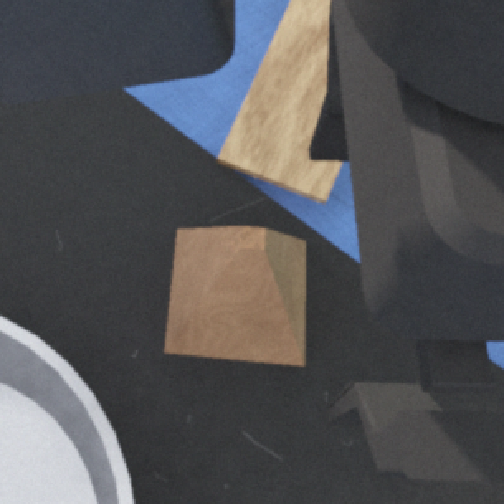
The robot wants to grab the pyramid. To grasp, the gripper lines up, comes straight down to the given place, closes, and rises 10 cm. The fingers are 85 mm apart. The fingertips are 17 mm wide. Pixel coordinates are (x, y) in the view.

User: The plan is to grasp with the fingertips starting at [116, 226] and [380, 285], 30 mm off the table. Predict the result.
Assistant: It's held firmly, and lifts cleanly.
